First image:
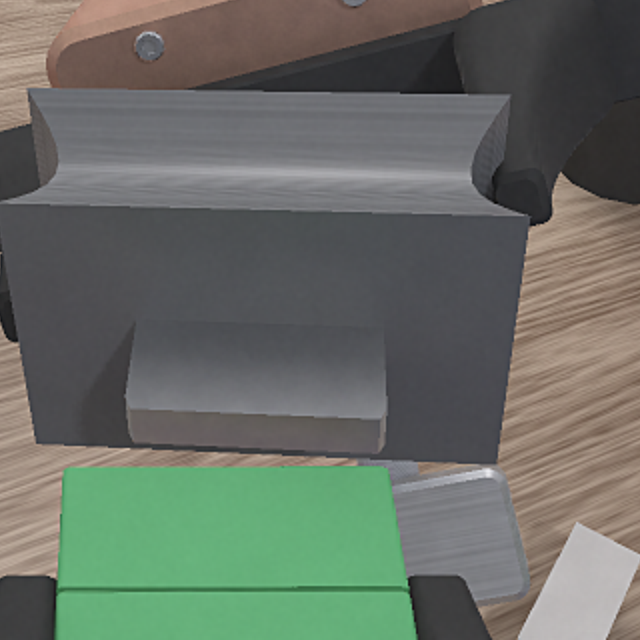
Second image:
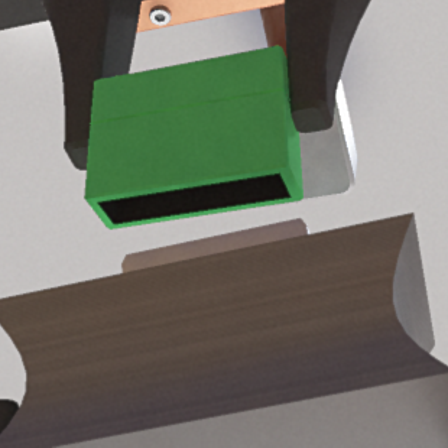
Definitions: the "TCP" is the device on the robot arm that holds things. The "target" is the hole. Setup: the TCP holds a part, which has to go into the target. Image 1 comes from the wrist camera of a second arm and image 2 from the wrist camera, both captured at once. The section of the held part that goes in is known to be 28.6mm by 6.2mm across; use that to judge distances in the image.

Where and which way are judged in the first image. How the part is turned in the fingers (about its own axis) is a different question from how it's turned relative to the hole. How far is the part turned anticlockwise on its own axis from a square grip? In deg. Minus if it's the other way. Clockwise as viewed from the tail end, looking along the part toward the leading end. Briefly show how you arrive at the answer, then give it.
Across its leading end, its midline runs from (131, 425) to (379, 436)
Square in the fingers, that would run from (138, 446) to (376, 415)
So it's rolled about 15° anticlockwise
=> 15

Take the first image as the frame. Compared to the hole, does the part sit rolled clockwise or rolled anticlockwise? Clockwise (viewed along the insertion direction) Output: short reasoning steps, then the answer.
Across its leading end, its midline runs from (131, 425) to (379, 436)
Matched to the hole, that would run from (131, 420) to (379, 442)
So it's rolled about 4° clockwise
=> Clockwise

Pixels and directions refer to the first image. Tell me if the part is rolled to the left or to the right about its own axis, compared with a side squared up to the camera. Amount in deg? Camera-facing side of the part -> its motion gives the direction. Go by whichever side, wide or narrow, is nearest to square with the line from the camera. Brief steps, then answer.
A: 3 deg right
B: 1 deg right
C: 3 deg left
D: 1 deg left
Across its leading end, its midline runs from (131, 425) to (379, 436)
Square to the camera, that would run from (131, 421) to (379, 440)
So it's rolled about 3° to the left
=> C

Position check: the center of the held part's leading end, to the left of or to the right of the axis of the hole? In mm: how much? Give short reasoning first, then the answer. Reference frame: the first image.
Leading end at (254, 431), hole at (224, 497)
Gap along the axis ≈ 8.5 mm
Pushed straight in, it lands at (259, 496)
Its miss has a component of 35.5 px to the right
Scale that way ≈ 9.51 px/mm
Offset = 35.5 / 9.51 = 3.7 mm
=> Right, 3.7 mm
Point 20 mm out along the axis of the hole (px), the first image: (216, 352)
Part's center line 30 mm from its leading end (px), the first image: (264, 240)
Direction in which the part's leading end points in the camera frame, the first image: [-0.10, 0.60, -0.79]
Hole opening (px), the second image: (193, 200)
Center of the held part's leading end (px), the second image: (216, 245)
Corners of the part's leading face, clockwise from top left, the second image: (125, 254), (300, 217), (306, 236), (136, 271)
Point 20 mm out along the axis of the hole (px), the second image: (192, 319)
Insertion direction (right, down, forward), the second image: [0.01, -0.77, 0.64]
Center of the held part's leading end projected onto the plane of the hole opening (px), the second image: (216, 196)

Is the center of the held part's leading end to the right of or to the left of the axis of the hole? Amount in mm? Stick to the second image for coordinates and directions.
Right, 3.6 mm

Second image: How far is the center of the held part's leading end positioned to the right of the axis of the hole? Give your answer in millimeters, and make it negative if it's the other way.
3.6
